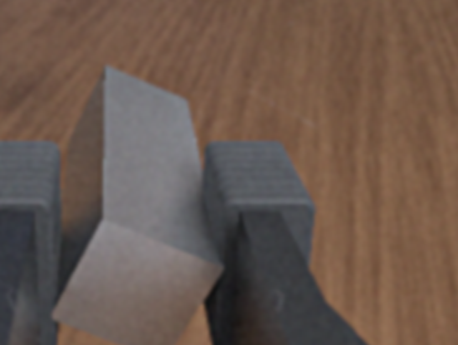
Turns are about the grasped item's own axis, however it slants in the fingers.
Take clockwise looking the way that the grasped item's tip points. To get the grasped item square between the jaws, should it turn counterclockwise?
yes
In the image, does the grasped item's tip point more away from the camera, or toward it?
away
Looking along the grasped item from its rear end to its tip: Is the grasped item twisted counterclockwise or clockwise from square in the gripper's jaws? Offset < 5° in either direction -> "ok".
clockwise
